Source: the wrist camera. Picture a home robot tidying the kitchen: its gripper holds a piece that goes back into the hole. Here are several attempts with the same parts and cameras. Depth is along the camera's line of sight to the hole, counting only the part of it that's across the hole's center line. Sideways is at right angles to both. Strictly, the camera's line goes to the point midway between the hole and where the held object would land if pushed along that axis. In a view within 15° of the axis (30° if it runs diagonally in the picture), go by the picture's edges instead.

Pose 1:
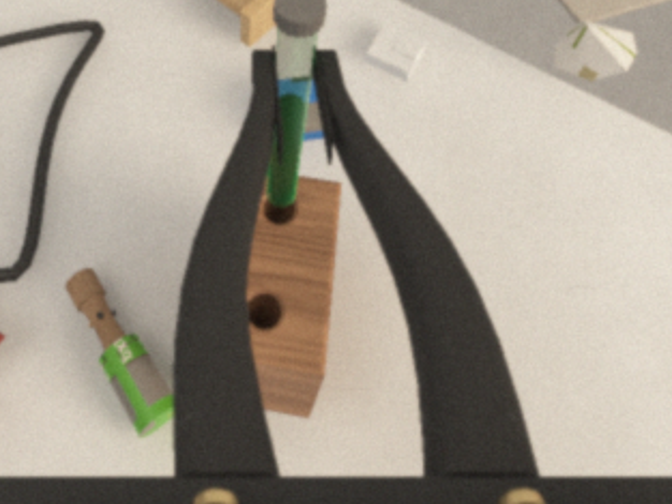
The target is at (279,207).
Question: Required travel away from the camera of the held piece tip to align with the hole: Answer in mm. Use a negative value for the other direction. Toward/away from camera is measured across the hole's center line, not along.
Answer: 0

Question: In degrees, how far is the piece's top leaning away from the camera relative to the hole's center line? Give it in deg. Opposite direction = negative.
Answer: 0
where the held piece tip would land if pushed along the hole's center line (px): (279,206)

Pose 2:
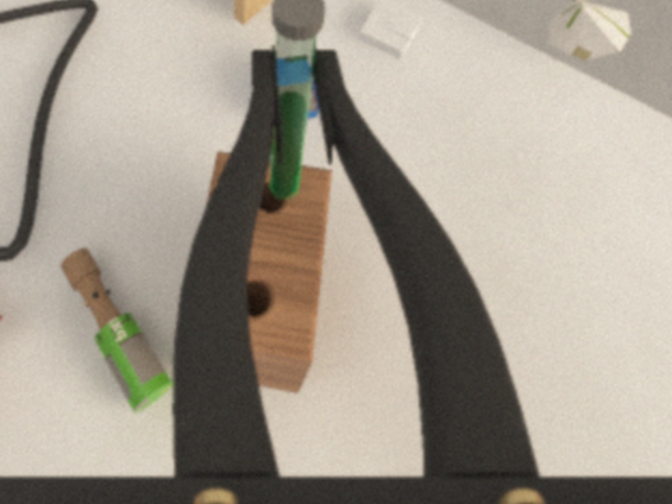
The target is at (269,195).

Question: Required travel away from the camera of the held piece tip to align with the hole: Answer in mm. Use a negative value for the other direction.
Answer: 0

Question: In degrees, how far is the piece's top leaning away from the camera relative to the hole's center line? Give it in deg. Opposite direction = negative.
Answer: 2
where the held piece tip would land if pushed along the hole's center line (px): (282,197)

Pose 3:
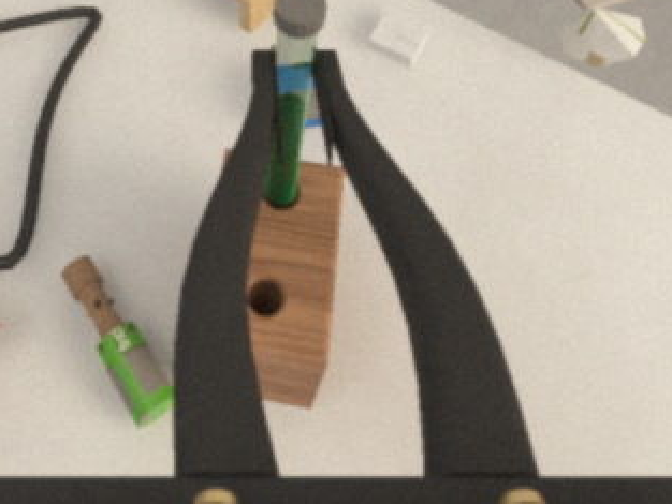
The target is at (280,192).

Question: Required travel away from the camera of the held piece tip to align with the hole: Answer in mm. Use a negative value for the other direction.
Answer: 0

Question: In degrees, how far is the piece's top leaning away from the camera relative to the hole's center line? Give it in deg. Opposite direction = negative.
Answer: 0
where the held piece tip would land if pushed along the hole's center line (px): (280,192)

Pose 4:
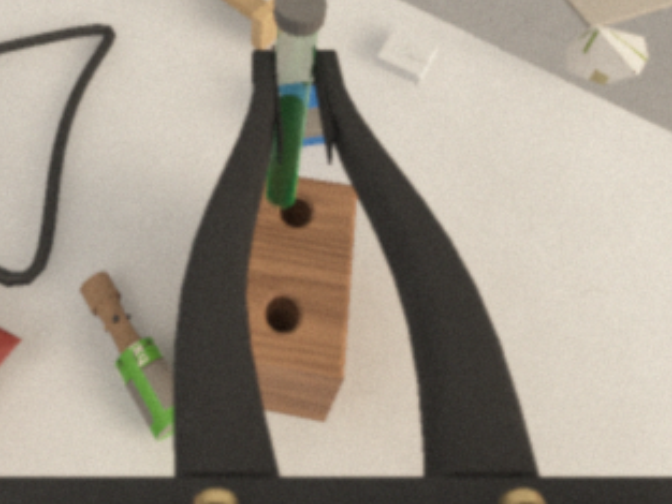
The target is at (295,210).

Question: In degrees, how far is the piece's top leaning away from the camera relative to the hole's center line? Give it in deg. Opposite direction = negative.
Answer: 1
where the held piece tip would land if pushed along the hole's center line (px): (278,210)

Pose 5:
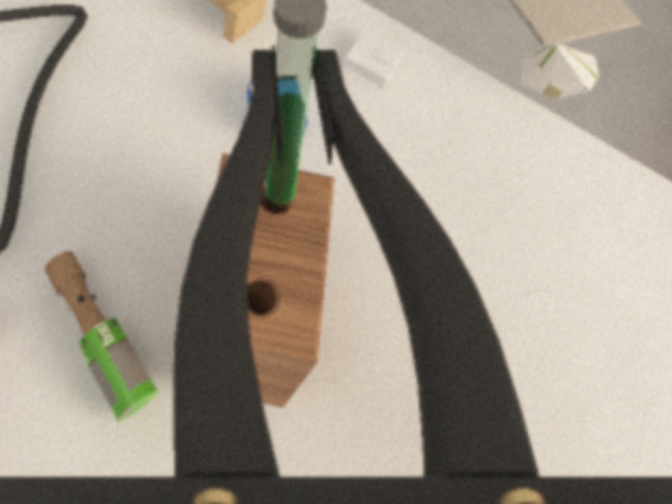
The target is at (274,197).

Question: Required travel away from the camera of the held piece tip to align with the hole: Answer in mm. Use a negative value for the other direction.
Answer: 3

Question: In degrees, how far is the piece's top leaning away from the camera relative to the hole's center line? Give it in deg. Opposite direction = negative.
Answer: -3
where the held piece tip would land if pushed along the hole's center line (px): (274,207)

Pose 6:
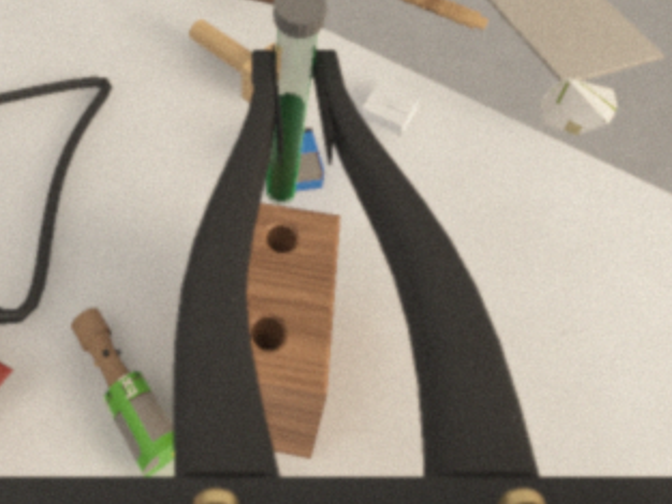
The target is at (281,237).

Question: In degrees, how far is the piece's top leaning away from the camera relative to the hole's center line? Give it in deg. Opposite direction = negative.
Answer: -8
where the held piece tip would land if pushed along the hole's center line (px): (276,237)

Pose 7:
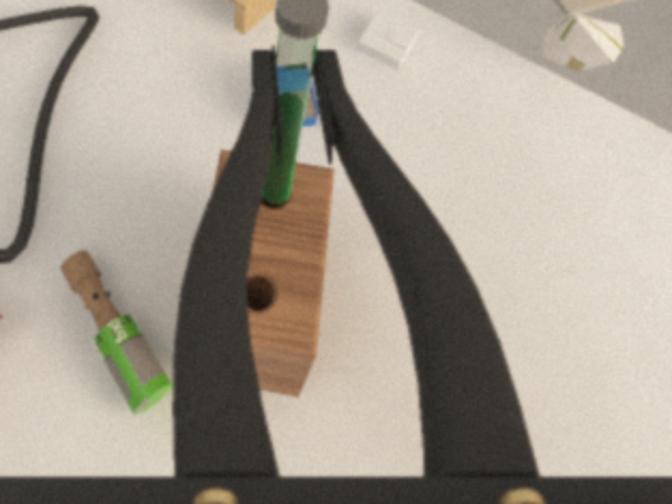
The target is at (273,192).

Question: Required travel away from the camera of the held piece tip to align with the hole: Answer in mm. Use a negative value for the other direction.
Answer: 4

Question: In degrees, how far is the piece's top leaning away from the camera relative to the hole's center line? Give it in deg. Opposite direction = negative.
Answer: 1
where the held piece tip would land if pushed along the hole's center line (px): (273,204)

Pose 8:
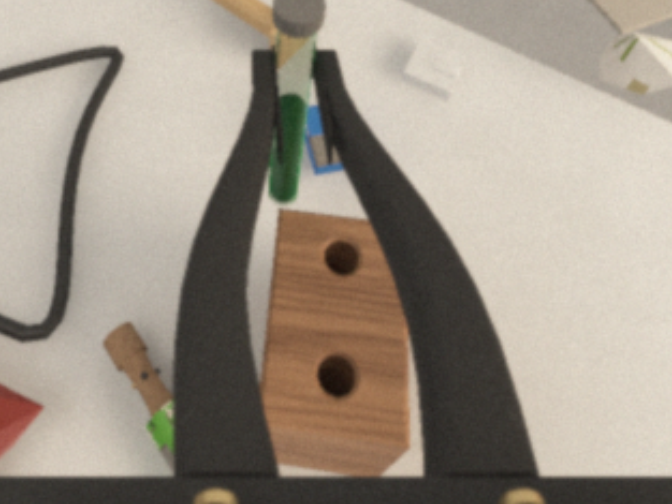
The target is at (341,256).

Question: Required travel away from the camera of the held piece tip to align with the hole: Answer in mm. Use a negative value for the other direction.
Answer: -16

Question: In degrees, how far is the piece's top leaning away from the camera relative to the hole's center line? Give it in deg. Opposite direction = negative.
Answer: 0
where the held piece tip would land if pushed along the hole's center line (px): (282,193)
